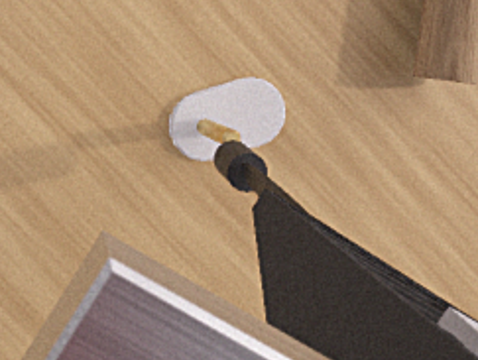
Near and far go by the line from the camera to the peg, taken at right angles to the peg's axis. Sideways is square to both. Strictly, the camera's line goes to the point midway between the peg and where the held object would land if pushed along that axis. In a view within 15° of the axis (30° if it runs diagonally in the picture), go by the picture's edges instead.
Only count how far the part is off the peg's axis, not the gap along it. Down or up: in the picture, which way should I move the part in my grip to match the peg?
up
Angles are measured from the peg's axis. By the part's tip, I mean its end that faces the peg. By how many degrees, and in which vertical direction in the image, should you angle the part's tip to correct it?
6° down
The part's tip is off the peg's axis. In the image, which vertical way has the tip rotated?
Up
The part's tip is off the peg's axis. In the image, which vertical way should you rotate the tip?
Down
